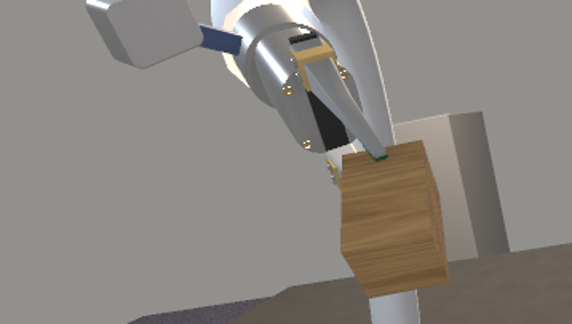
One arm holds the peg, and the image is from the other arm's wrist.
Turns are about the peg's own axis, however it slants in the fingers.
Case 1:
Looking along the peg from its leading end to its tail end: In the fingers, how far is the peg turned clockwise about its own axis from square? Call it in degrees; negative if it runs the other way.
-4
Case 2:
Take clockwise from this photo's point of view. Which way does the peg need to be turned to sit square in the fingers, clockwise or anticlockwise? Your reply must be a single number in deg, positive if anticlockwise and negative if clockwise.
-4
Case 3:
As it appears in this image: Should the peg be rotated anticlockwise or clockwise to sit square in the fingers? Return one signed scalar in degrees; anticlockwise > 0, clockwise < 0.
-4
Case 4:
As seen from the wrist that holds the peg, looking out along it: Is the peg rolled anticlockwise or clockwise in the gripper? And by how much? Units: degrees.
clockwise, 4°
